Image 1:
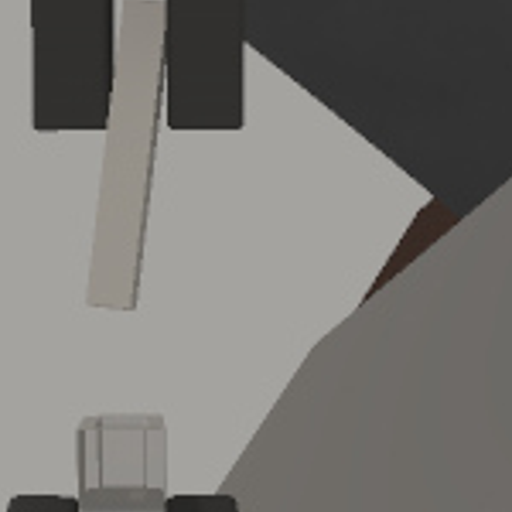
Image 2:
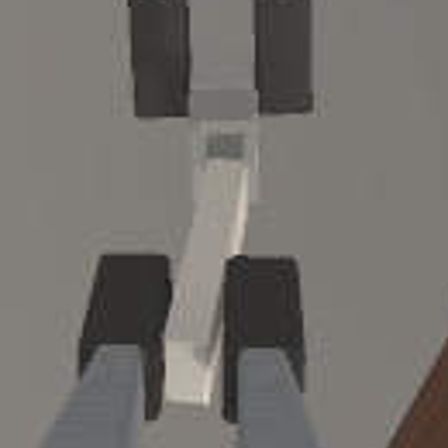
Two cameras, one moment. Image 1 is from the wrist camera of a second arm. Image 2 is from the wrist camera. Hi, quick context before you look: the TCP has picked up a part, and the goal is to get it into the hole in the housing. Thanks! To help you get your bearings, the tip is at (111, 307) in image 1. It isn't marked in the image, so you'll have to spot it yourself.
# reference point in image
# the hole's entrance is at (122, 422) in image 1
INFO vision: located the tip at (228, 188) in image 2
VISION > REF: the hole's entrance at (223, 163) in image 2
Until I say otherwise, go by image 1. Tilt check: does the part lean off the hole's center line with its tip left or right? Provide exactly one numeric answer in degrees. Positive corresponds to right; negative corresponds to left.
-7
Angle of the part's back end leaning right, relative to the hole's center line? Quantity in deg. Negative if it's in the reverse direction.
7
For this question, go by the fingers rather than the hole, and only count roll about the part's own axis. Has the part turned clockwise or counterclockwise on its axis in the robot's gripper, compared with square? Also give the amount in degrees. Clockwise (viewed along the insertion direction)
0 deg
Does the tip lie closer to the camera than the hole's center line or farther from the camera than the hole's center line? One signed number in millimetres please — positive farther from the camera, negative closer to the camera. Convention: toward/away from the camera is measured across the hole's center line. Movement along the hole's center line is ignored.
-6.9
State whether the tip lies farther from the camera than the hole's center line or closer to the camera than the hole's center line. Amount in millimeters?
6.9 mm closer
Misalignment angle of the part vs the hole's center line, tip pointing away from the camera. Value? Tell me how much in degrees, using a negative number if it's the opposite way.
0
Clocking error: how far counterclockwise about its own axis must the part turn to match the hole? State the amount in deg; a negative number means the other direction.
3
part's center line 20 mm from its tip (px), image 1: (128, 172)
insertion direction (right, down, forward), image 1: [0.00, 1.00, 0.07]
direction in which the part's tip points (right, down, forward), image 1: [-0.12, 0.99, 0.08]
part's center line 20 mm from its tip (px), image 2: (211, 262)
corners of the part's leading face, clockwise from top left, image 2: (209, 156), (247, 160), (245, 218), (209, 215)
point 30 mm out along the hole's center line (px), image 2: (221, 266)
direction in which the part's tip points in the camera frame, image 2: [0.14, -0.57, 0.81]
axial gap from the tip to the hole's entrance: 17.6 mm
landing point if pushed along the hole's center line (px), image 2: (228, 131)
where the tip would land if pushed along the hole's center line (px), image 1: (112, 427)
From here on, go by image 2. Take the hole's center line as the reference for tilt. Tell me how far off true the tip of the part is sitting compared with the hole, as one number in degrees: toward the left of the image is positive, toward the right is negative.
-7°
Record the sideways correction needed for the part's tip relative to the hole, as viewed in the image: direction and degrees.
Left, 7°
